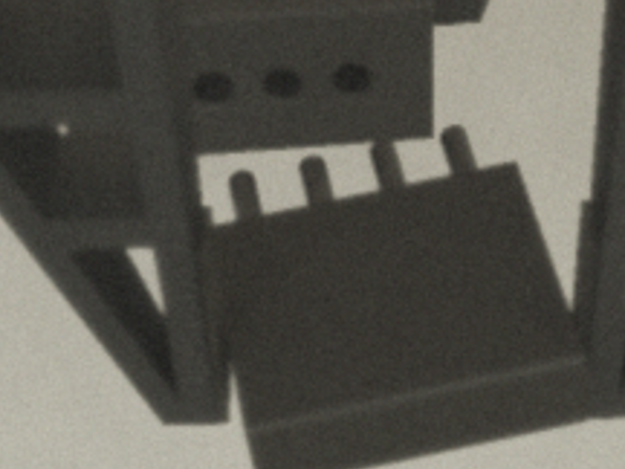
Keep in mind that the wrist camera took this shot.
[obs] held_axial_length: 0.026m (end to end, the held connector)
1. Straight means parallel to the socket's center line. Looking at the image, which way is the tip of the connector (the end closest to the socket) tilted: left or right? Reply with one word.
left

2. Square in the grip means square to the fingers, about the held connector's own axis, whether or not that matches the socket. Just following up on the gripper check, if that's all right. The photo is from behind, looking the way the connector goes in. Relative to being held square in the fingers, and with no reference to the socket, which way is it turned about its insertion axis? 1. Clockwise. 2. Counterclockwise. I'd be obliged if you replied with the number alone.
2

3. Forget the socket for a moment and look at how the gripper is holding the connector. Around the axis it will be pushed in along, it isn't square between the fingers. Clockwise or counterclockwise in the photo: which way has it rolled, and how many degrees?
counterclockwise, 5 degrees

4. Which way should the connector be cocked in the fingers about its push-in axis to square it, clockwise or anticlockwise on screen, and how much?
clockwise, 5°

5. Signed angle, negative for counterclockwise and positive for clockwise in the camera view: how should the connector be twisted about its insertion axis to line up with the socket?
5°

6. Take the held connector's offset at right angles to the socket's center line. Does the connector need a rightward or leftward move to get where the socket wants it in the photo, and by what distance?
Leftward, 7 mm

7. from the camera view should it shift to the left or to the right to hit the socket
to the left

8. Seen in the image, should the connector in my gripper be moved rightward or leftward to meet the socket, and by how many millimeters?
Leftward, 7 mm
